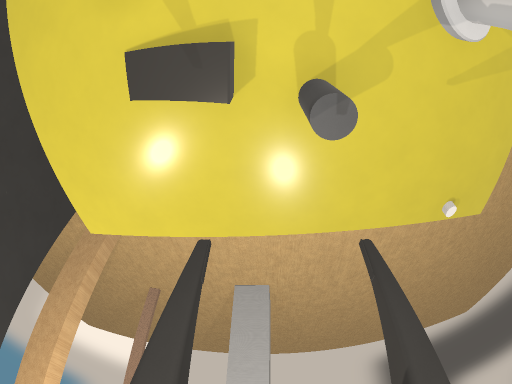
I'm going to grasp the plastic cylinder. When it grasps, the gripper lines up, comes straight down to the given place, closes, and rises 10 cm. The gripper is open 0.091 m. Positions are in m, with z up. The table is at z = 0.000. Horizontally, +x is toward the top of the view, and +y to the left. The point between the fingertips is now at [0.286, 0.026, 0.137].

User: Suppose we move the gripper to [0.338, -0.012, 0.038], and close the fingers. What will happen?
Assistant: It's held firmly, and lifts cleanly.
